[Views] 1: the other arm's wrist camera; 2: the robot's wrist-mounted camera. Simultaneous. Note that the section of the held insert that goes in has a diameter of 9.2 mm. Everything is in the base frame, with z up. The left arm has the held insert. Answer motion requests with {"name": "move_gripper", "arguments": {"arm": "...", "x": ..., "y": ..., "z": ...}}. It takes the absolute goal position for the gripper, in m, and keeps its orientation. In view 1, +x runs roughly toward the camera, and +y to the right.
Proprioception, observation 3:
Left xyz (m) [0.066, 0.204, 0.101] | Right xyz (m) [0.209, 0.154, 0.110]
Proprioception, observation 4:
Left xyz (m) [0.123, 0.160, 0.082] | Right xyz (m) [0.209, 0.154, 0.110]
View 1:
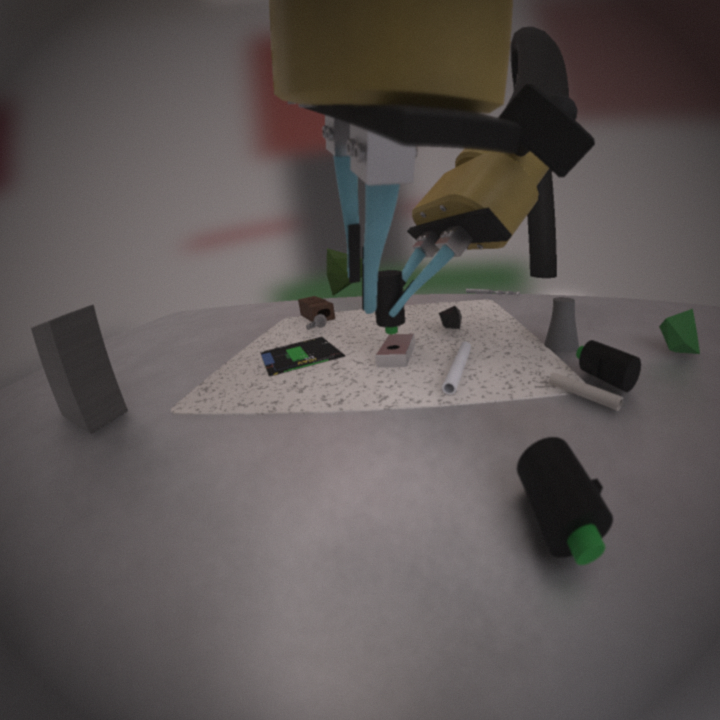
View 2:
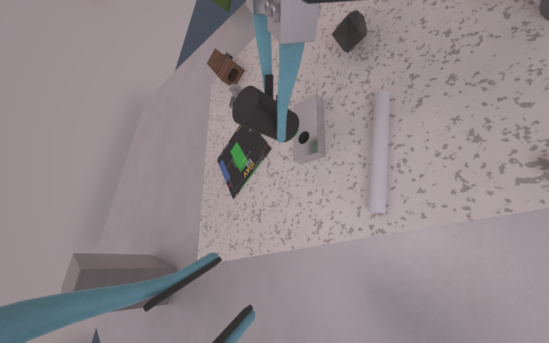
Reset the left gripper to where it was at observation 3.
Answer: {"name": "move_gripper", "arguments": {"arm": "left", "x": 0.066, "y": 0.204, "z": 0.101}}
